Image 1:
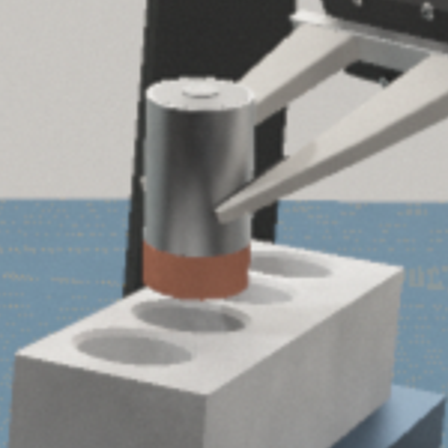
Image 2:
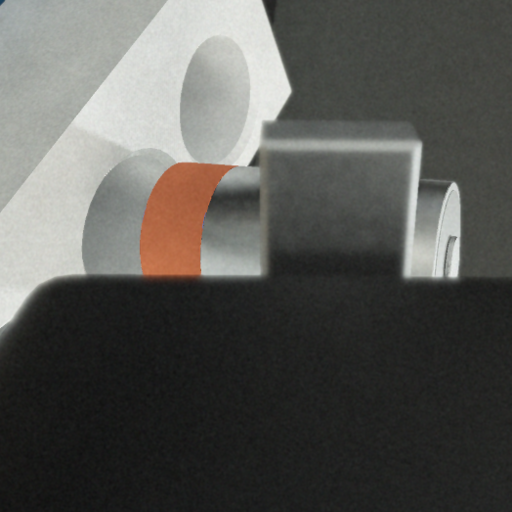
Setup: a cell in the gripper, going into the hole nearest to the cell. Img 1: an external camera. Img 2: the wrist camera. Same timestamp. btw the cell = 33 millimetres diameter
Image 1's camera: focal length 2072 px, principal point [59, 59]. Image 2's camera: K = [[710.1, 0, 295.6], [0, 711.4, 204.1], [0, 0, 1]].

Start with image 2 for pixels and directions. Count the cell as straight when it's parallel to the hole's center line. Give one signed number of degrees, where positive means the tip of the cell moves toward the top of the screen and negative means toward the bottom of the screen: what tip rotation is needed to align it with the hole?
7
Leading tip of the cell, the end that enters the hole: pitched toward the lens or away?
Toward the lens
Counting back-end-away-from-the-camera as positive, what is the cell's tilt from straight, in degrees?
4 degrees
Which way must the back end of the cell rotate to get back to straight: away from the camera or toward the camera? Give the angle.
Toward the camera, 4°
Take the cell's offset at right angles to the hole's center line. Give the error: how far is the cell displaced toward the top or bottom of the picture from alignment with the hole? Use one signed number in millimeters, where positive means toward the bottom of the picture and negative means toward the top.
-1.0 mm
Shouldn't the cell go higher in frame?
No
